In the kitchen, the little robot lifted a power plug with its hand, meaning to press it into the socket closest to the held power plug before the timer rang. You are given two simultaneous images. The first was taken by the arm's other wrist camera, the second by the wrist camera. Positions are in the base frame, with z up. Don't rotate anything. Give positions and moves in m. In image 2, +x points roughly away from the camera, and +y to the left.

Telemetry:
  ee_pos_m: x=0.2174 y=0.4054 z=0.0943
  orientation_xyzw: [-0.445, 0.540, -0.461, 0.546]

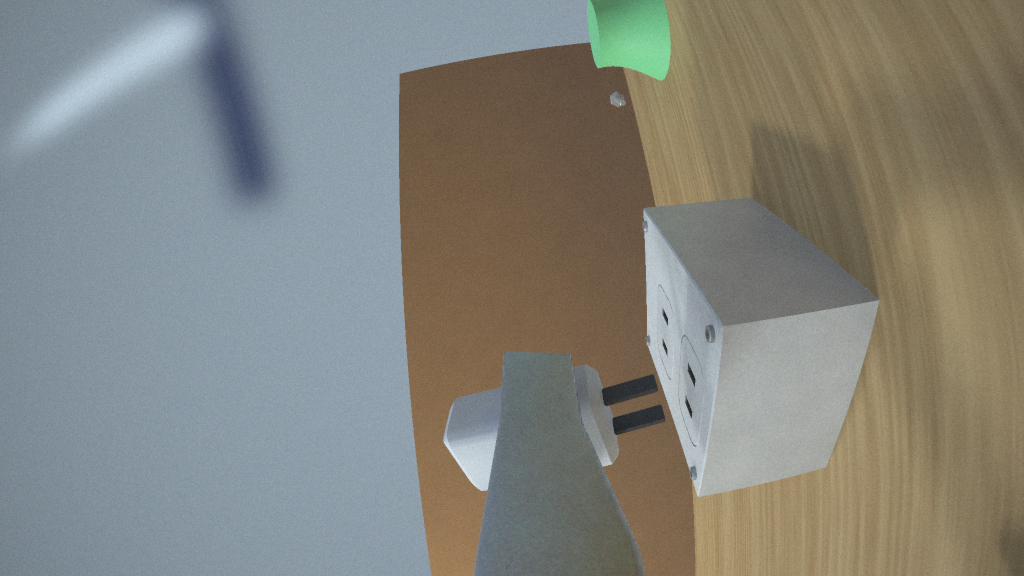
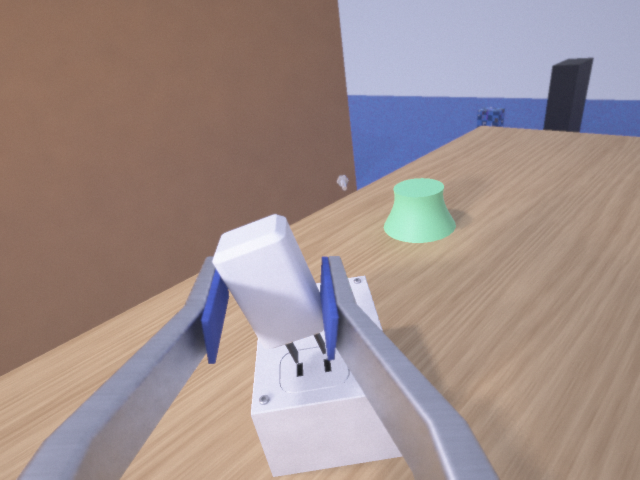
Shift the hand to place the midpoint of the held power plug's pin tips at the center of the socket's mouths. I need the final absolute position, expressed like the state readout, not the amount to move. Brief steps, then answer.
Now at x=0.2174 y=0.4054 z=0.0943
Move by x=0.0010 y=0.0001 z=-0.0095
x: 0.2174 + 0.0010 = 0.2184
y: 0.4054 + 0.0001 = 0.4055
z: 0.0943 - 0.0095 = 0.0848
So: x=0.2184 y=0.4055 z=0.0848
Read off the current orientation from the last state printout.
[-0.445, 0.540, -0.461, 0.546]
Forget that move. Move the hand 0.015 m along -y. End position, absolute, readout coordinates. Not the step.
x=0.2174 y=0.3904 z=0.0943
